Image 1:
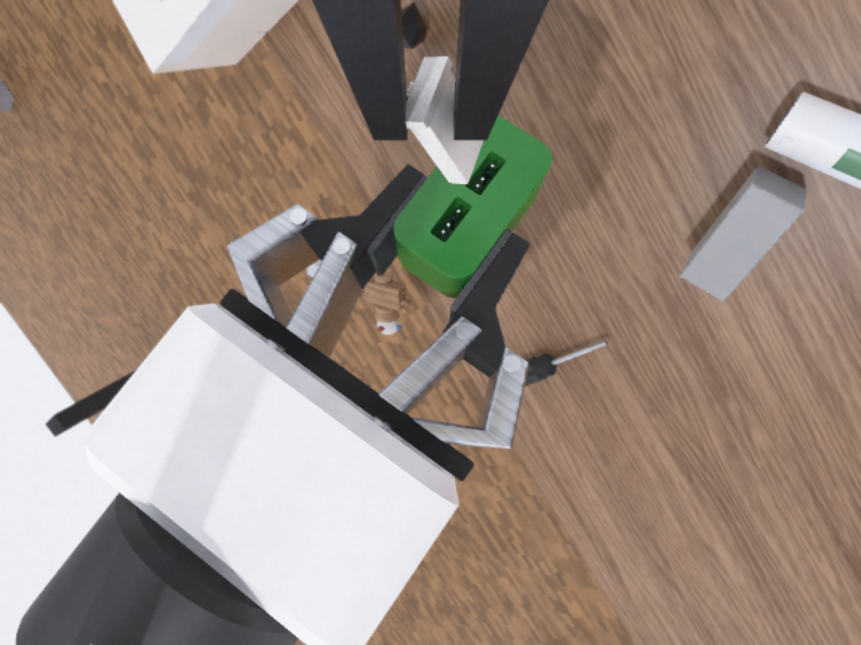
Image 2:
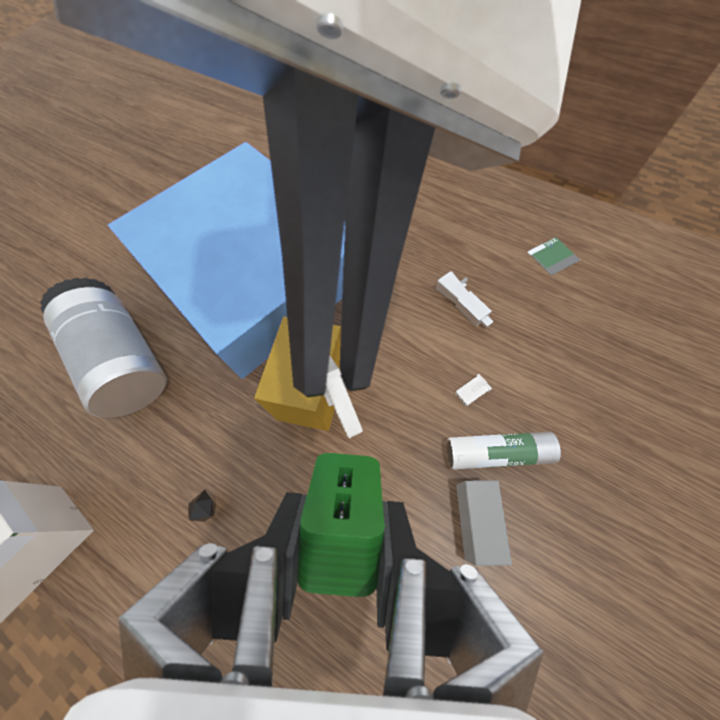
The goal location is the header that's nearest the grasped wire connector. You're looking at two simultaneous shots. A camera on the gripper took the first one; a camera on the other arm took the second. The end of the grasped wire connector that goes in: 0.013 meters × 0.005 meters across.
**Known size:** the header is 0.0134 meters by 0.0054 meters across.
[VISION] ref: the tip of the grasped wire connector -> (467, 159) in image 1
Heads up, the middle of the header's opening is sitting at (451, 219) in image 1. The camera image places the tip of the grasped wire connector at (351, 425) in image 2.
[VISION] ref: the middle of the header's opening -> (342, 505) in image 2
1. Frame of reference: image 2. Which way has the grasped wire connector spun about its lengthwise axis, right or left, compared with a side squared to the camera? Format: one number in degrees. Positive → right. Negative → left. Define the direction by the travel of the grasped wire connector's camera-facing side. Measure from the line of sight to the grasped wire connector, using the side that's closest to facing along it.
2
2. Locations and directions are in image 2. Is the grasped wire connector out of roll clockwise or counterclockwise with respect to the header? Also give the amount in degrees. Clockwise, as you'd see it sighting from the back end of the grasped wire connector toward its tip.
16° counterclockwise
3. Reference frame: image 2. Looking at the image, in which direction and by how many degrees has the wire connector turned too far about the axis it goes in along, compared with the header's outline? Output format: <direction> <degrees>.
counterclockwise 16
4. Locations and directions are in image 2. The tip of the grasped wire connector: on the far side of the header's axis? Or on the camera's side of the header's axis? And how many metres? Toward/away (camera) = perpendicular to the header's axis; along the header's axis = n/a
0.004 m to the far side
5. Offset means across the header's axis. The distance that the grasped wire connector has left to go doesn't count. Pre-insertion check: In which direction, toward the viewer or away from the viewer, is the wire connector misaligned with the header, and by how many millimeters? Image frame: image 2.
Away from the viewer, 4 mm
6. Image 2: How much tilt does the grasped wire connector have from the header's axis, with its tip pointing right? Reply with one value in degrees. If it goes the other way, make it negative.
24
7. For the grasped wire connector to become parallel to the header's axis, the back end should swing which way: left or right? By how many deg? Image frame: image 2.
24° right
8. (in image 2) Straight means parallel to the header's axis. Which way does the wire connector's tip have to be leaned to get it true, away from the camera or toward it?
Toward
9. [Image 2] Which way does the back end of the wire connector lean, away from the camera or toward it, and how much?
Toward the camera, 9 degrees.
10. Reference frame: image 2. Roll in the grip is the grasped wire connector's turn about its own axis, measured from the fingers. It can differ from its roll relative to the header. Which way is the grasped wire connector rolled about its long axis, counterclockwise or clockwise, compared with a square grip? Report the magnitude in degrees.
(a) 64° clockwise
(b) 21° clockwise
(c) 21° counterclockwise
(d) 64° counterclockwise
b
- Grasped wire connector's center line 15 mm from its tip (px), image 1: (440, 116)
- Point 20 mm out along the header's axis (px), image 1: (454, 185)
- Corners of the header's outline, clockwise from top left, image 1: (456, 195), (472, 206), (445, 243), (429, 232)
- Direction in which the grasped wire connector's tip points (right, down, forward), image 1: [0.42, 0.31, 0.85]
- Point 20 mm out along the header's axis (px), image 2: (347, 451)
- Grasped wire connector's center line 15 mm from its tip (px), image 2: (334, 387)
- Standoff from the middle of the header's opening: 0.027 m
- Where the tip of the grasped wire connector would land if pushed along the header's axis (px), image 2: (344, 498)
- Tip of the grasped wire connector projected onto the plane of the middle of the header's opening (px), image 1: (460, 209)
